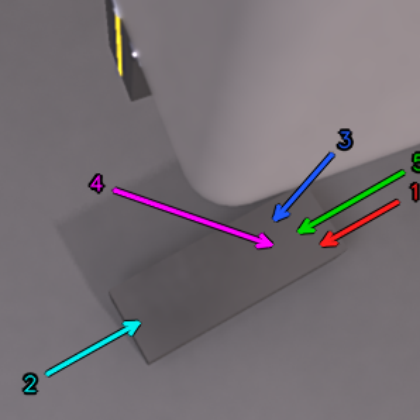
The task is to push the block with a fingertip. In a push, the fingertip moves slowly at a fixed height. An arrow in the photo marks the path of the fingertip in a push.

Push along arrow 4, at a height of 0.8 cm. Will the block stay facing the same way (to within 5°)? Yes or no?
No
